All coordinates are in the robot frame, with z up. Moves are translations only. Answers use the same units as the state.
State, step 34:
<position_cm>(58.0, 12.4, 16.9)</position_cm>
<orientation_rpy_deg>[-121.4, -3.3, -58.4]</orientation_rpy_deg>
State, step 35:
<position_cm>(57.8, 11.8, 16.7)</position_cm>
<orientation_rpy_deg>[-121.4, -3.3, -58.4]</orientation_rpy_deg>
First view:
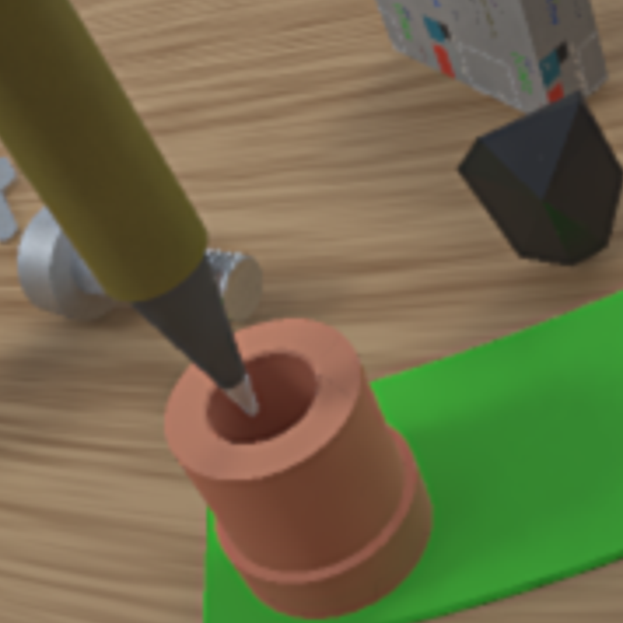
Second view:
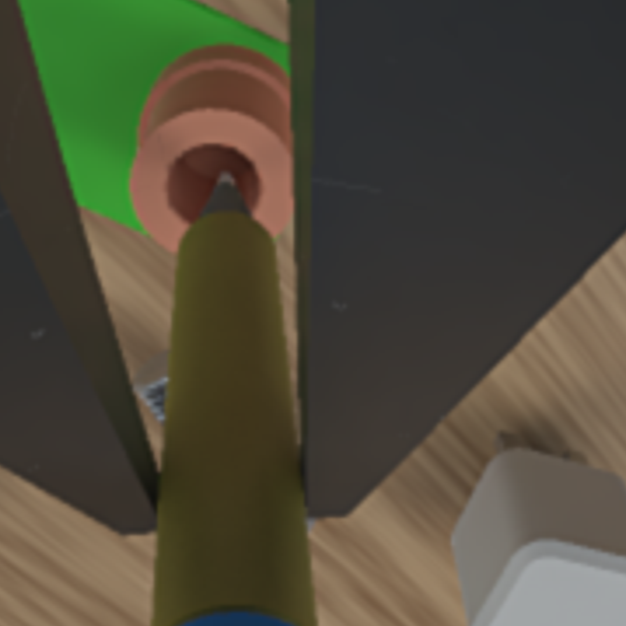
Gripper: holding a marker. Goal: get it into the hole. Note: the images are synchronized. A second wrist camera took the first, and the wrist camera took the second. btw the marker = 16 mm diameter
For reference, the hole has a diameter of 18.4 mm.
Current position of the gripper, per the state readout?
(57.8, 11.8, 16.7)
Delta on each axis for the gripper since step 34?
(-0.2, -0.6, -0.2)
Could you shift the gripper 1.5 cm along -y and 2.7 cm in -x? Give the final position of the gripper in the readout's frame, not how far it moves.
(55.1, 10.3, 16.7)
